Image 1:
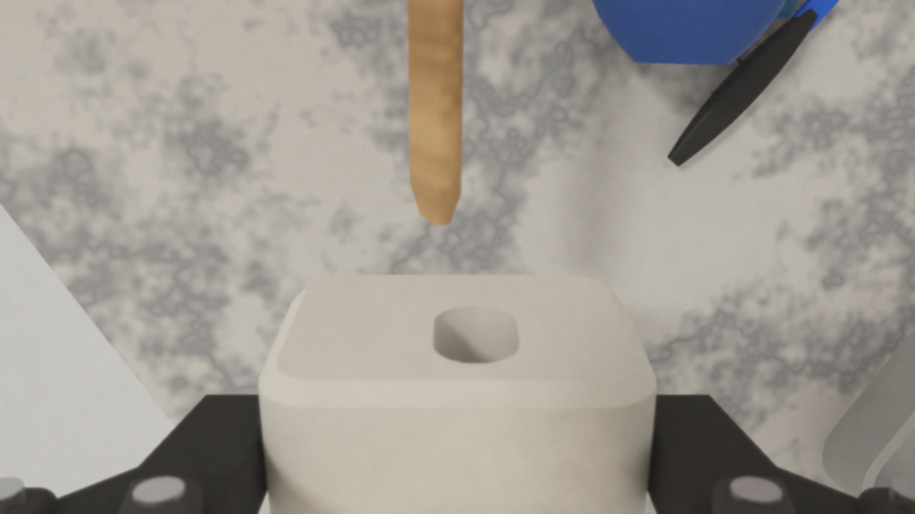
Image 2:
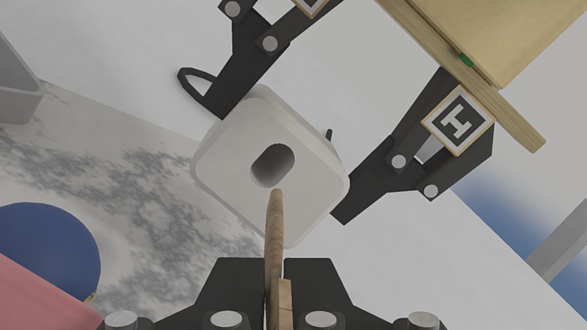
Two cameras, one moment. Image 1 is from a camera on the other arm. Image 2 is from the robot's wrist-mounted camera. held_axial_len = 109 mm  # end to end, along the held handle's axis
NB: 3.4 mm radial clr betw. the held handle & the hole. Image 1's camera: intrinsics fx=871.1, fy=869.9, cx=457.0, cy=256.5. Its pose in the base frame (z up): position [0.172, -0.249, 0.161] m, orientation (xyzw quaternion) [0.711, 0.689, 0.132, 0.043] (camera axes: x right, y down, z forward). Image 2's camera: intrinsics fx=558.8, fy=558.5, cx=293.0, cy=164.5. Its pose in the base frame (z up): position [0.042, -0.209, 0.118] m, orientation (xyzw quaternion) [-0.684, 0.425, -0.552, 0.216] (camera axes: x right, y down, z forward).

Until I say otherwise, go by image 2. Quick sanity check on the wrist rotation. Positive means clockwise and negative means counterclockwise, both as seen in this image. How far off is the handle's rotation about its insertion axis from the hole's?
-29°

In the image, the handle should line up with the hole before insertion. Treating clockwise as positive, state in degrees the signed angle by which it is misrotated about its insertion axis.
-29°

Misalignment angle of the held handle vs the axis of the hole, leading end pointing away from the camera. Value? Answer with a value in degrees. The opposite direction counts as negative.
0

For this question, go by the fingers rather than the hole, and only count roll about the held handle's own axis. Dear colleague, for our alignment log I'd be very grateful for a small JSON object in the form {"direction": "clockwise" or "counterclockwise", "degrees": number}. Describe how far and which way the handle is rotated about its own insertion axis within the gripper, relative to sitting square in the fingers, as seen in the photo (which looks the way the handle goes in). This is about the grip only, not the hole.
{"direction": "clockwise", "degrees": 12}

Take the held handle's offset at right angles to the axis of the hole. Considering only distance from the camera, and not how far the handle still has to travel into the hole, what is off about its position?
It is too far from the camera

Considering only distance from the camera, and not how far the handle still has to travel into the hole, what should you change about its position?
Move it closer to the camera

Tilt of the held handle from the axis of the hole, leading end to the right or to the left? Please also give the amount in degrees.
0°

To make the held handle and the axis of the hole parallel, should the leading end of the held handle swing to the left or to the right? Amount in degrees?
0°
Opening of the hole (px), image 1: (475, 332)
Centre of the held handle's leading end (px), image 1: (434, 218)
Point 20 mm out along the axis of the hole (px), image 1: (476, 173)
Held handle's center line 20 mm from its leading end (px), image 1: (435, 49)
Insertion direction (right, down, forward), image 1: [0.00, 0.93, 0.36]
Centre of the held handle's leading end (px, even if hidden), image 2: (274, 199)
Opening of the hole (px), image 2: (272, 165)
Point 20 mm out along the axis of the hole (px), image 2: (272, 184)
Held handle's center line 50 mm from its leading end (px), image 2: (273, 272)
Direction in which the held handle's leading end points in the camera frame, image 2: [-0.03, -0.25, 0.97]
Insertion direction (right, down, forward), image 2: [-0.04, -0.25, 0.97]
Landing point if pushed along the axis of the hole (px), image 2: (274, 186)
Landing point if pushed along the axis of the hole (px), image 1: (435, 316)
